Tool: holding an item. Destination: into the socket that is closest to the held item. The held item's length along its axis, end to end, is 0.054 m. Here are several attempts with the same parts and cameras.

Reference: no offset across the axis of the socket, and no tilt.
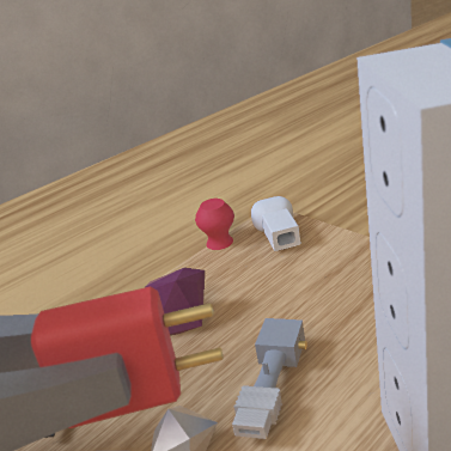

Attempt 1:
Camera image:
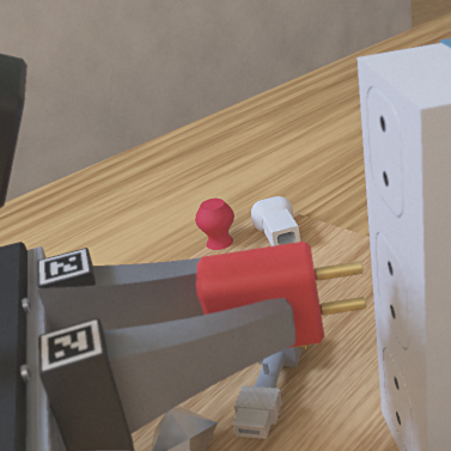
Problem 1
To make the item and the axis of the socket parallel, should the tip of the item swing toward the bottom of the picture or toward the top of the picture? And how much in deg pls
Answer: 4 deg up
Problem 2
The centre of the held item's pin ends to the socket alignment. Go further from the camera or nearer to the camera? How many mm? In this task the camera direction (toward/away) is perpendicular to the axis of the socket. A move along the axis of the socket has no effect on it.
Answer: 3.2 mm further
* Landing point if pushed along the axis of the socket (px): [391, 279]
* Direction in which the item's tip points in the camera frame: [0.99, -0.15, 0.01]

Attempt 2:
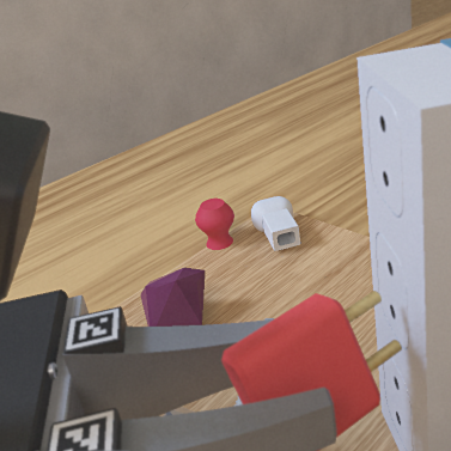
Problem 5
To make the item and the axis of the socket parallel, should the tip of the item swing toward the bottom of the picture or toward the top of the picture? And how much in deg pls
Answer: 18 deg down
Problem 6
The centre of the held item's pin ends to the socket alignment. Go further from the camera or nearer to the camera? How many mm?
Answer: 7.7 mm further
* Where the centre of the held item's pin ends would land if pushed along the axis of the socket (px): [404, 316]
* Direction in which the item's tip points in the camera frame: [0.80, -0.43, 0.41]

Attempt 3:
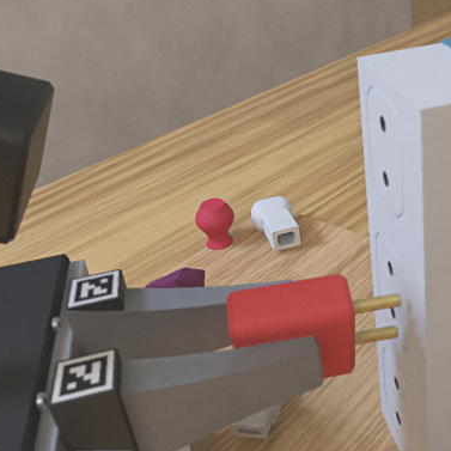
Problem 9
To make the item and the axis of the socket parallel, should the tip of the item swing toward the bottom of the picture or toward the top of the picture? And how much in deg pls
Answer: 4 deg up
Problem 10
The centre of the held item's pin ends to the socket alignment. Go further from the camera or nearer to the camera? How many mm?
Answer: 10.9 mm further
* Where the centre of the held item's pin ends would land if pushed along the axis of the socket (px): [406, 313]
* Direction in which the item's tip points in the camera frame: [0.98, -0.15, 0.08]

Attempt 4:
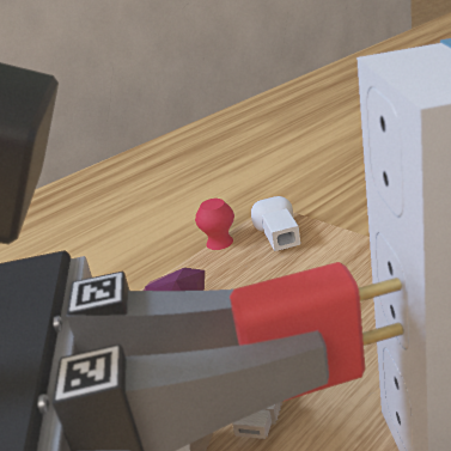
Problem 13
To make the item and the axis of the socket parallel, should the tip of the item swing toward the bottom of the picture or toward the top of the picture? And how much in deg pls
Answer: 2 deg down
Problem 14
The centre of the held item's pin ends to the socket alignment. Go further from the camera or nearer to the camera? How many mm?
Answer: 10.8 mm further
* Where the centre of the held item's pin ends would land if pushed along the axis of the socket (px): [403, 305]
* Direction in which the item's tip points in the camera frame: [0.95, -0.22, 0.21]

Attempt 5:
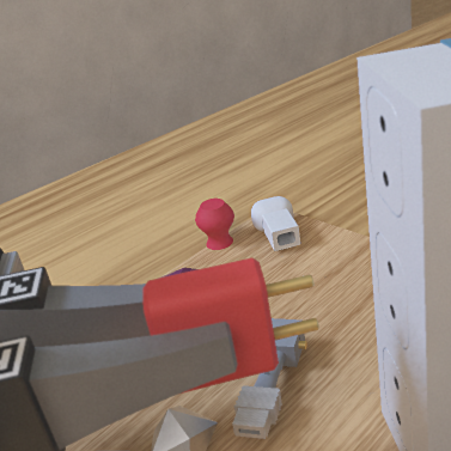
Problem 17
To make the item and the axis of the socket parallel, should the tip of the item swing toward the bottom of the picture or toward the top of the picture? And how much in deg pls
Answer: 0 deg
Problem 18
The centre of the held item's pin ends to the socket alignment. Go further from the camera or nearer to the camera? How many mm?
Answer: 1.7 mm further
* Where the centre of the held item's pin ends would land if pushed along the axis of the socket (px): [391, 284]
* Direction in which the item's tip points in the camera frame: [0.97, -0.20, 0.16]
